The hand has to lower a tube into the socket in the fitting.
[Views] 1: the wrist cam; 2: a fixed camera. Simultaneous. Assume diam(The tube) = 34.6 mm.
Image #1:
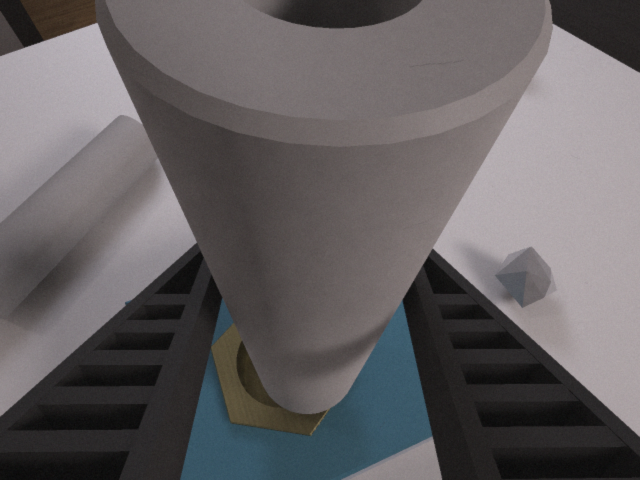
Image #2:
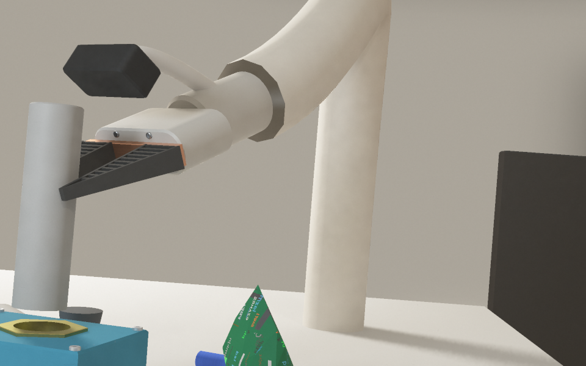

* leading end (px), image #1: (307, 360)
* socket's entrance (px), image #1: (283, 357)
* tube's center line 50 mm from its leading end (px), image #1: (310, 314)
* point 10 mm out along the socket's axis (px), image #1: (281, 350)
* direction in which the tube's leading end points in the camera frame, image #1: [-0.04, 0.49, 0.87]
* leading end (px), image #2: (39, 307)
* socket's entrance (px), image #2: (42, 326)
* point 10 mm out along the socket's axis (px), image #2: (43, 310)
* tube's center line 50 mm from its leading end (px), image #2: (46, 230)
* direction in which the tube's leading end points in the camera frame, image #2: [-0.08, 1.00, -0.03]
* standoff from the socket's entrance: 10.2 mm
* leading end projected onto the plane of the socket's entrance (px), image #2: (38, 323)
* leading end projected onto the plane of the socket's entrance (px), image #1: (308, 368)
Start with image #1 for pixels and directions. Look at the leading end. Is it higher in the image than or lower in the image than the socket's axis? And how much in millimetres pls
lower, 3.8 mm
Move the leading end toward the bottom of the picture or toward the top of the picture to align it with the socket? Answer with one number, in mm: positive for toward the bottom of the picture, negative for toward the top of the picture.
-3.8
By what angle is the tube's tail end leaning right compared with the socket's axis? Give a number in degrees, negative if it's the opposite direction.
+1
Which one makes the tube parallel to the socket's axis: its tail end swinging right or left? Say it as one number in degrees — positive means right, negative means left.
-1
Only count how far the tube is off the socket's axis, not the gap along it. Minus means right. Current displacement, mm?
-9.4 mm
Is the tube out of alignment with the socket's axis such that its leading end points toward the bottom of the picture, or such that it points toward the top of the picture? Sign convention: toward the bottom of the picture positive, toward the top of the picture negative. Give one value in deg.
-2
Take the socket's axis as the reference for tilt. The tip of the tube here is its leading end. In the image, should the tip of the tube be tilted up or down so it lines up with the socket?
down
